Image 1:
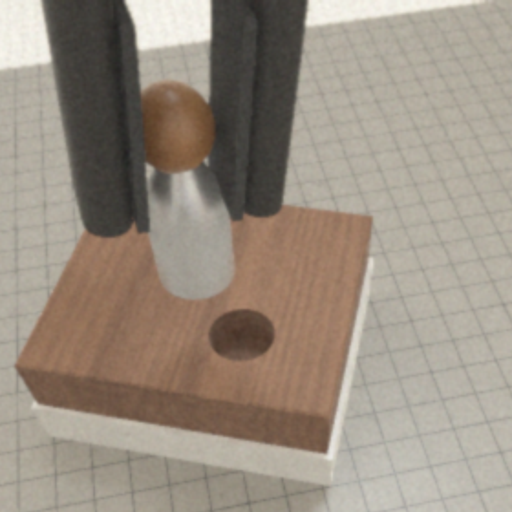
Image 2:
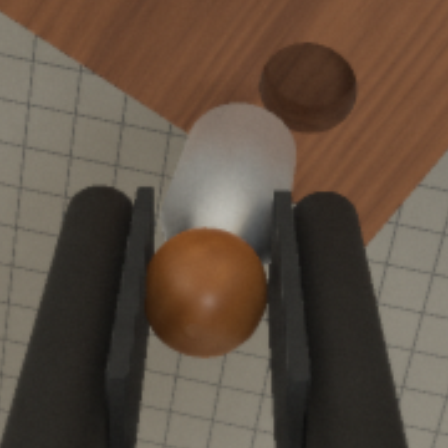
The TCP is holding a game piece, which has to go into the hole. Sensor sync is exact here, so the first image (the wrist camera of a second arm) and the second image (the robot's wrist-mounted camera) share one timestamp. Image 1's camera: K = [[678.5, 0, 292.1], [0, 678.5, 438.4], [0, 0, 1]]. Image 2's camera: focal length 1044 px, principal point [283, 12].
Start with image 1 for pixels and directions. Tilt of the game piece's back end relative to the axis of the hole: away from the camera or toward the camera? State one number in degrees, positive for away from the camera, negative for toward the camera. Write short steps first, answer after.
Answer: If it were straight, the game piece would be seen about 45° from end-on
It's seen about 45° from end-on
Its back end leans 45 - 45 = 0°
Answer: 0
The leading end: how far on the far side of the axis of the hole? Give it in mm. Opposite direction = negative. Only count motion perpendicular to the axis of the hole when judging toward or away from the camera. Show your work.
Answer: Image 1: leading end at [197, 272], hole at [241, 334]
Image 2: leading end at [241, 152], hole at [308, 88]
Let g be the gap along the axis, d the offset away from image 1's camera, and s the offset to the right in image 1
s ≈ -8.6 mm
In image 1 it looks 15.9 mm out along the axis: 0.64 g + 0.77 d + 0.03 s = 15.9
In image 2 it looks 12.2 mm out along the axis: 0.41 g - 0.91 d + 0.04 s = 12.2
Solving: g = 27.1 mm, d = -1.6 mm
Answer: -1.6
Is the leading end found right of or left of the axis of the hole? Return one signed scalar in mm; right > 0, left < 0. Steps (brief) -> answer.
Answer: Leading end at [197, 272], hole at [241, 334]
Gap along the axis ≈ 27.2 mm
Pushed straight in, it lands at [211, 343]
Its miss has a component of 31.5 px left
Scale that way ≈ 3.65 px/mm
Offset = 31.5 / 3.65 = 8.6 mm
Answer: -8.6
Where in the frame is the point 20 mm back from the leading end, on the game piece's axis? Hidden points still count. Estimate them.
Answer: [185, 205]
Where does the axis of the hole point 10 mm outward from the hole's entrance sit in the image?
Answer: [238, 310]
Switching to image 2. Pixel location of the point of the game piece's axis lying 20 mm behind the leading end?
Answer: [224, 216]
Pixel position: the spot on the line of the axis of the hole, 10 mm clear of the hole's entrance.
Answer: [303, 111]
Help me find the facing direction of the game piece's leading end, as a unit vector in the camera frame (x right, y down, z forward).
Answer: [0.09, -0.34, 0.94]
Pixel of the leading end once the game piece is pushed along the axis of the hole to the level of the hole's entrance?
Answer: [261, 85]
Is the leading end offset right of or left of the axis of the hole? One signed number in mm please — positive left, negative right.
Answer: +8.6
